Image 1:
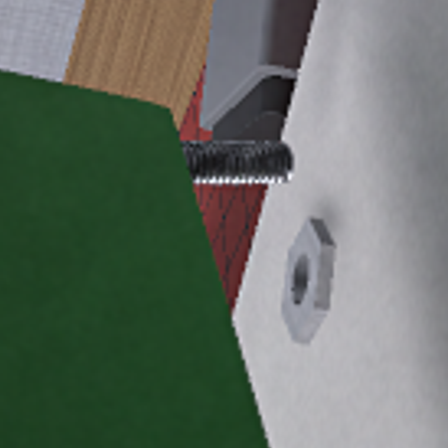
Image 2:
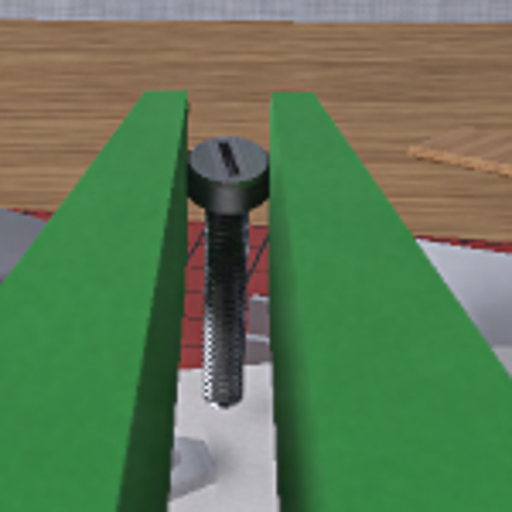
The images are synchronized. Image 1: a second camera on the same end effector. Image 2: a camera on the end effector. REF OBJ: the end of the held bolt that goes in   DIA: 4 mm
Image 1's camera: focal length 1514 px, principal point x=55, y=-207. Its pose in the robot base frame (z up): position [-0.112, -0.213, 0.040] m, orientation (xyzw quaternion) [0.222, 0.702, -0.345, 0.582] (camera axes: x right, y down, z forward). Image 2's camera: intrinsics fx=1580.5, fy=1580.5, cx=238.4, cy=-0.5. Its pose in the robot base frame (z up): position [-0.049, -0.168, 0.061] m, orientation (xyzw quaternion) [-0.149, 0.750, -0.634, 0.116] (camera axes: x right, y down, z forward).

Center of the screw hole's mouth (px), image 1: x=300, y=278
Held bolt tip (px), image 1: x=284, y=162
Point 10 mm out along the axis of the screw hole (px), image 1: x=194, y=256
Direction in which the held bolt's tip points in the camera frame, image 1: [0.91, 0.10, 0.40]
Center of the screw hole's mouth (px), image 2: x=156, y=458
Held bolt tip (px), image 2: x=223, y=395
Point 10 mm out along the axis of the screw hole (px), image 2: x=157, y=351
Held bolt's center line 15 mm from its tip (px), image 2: x=226, y=270
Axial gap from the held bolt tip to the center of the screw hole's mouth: 1.9 mm
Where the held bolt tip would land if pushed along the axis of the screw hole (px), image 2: x=222, y=414
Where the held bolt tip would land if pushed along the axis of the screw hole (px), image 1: x=303, y=166
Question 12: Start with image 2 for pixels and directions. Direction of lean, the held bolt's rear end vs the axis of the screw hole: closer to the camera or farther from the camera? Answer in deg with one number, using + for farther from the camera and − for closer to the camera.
-20
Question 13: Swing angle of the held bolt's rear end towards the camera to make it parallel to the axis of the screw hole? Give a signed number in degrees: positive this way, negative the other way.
-20
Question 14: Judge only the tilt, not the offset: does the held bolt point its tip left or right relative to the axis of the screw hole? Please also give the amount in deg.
0 degrees
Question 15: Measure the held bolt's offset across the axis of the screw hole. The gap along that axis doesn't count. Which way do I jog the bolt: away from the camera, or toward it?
toward
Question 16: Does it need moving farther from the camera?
No.
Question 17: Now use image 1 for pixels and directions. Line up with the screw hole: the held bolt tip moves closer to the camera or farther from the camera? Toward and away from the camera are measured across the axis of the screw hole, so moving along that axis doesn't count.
Closer
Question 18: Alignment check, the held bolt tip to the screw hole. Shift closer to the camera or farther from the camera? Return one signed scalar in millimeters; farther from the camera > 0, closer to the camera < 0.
-4.5
